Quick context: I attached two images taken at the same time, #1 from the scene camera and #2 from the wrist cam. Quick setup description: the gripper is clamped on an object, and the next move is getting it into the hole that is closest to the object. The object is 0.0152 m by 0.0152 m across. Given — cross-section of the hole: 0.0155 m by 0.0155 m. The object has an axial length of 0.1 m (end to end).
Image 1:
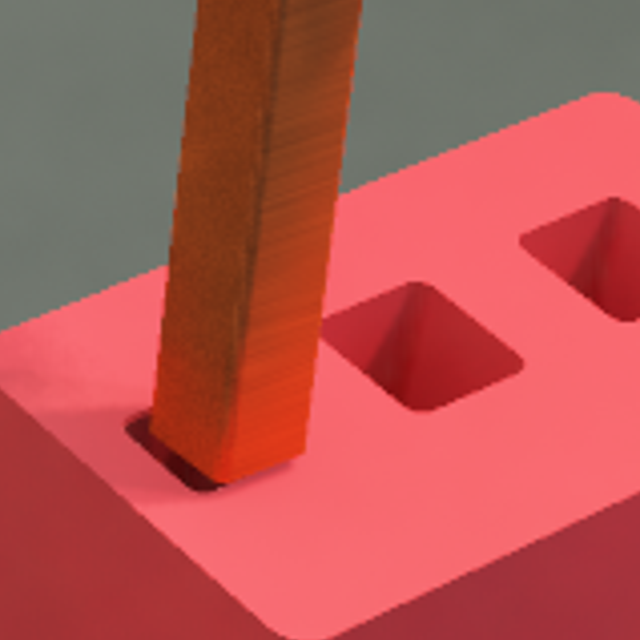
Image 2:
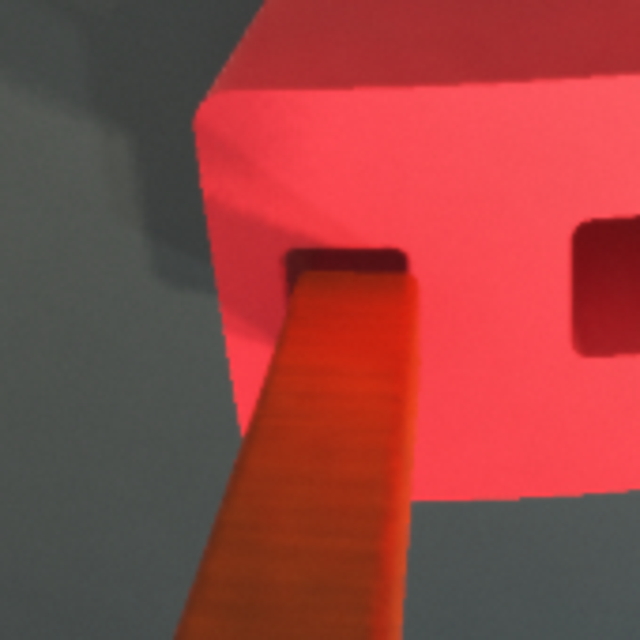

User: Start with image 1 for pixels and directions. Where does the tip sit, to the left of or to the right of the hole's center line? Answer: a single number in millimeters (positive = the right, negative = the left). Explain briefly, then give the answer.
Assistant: Tip at [226, 441], hole at [204, 439]
Gap along the axis ≈ 1.1 mm
Pushed straight in, it lands at [225, 448]
Its miss has a component of 22.9 px to the right
Scale that way ≈ 7.87 px/mm
Offset = 22.9 / 7.87 = 2.9 mm
Answer: 2.9
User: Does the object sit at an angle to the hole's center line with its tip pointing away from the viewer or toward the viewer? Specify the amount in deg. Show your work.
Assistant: If it were straight, the object would be seen about 51° from end-on
It's seen about 57° from end-on
Its rear end leans 57 - 51 = 6° away from the viewer, so its tip points toward the viewer
Answer: Toward, 6 degrees
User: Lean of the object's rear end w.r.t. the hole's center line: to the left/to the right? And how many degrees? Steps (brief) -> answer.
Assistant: Tip at [226, 441]
50 mm back along its center line: [267, 102]
If it were straight, that would be at [294, 127]
The difference has a component of 31.5 px to the left
At about 8.19 px/mm, that's 31.5 / 8.19 = 3.8 mm
Its rear end leans asin(3.8 / 50) = 4° that way, so its tip points to the right
Answer: Left, 4 degrees
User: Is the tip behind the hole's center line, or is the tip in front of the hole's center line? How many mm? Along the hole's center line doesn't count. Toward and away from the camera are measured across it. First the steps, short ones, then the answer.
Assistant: Image 1: tip at [226, 441], hole at [204, 439]
Image 2: tip at [359, 323], hole at [348, 301]
Let g be the gap along the axis, d the offset away from image 1's camera, and s the offset to the right in image 1
s ≈ 2.9 mm
In image 1 it looks 0.3 mm out along the axis: 0.78 g + 0.62 d = 0.3
In image 2 it looks 2.6 mm out along the axis: 0.56 g - 0.67 d + 0.48 s = 2.6
Solving: g = 1.1 mm, d = -0.9 mm
Answer: In front, 0.9 mm
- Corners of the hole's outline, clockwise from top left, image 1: [119, 423], [208, 386], [288, 454], [199, 493]
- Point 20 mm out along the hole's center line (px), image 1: [229, 316]
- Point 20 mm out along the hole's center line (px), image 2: [330, 395]
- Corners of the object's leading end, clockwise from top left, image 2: [296, 269], [419, 271], [421, 373], [302, 371]
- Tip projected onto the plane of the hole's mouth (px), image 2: [360, 318]
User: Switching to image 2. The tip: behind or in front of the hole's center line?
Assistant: Behind
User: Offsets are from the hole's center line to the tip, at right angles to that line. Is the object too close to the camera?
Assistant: No.
